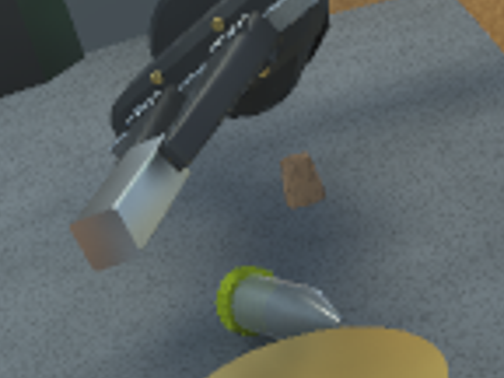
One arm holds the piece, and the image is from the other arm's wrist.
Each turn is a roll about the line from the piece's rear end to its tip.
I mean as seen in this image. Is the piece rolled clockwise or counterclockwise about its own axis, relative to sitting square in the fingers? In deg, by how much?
17° clockwise

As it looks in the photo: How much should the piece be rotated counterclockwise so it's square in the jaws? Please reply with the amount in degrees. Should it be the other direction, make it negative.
17

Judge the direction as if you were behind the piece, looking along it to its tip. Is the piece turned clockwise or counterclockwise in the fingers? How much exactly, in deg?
17° counterclockwise

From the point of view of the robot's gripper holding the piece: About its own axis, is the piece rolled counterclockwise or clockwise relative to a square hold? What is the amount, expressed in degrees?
17° counterclockwise
